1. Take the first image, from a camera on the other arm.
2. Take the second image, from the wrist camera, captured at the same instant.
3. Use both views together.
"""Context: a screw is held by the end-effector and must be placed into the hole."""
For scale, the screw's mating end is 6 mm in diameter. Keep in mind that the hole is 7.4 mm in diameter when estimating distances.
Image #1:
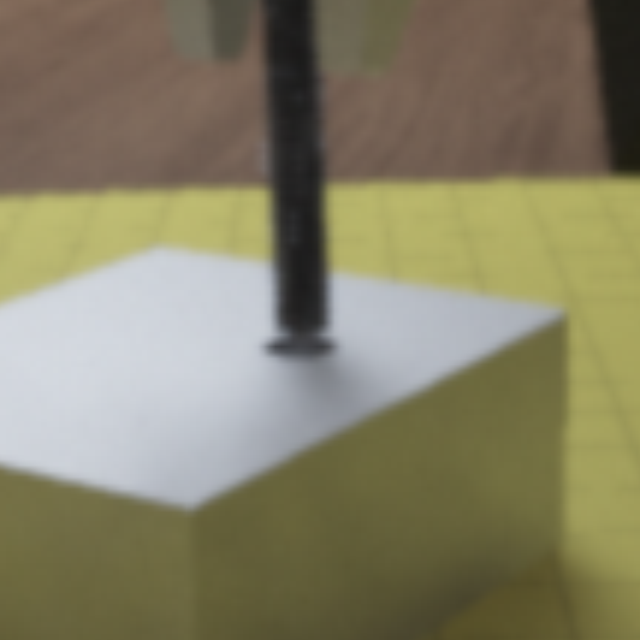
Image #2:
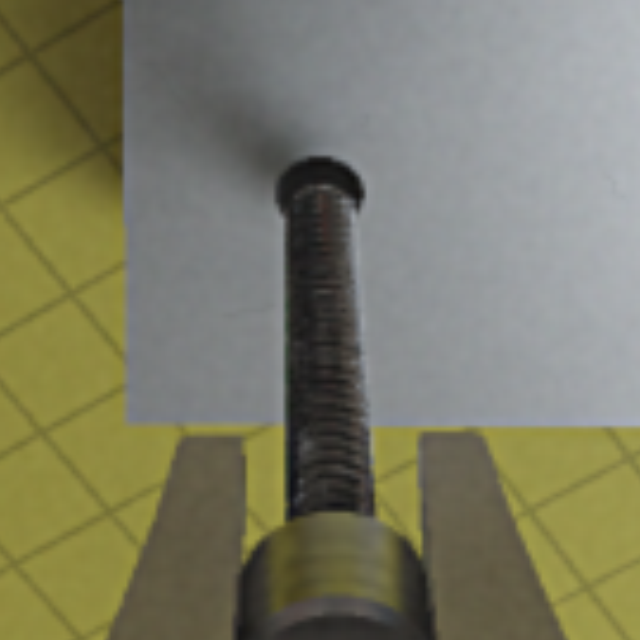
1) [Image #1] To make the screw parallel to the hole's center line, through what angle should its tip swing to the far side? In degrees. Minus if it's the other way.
0
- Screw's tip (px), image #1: (302, 328)
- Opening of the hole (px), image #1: (300, 346)
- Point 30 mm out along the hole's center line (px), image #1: (285, 27)
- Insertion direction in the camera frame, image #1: [0.09, 0.92, 0.37]
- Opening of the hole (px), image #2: (319, 194)
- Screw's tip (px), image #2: (320, 213)
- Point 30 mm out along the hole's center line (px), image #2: (333, 513)
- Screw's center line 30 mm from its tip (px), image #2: (331, 543)
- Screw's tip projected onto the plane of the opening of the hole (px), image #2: (319, 200)
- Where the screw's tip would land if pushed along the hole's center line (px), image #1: (303, 345)
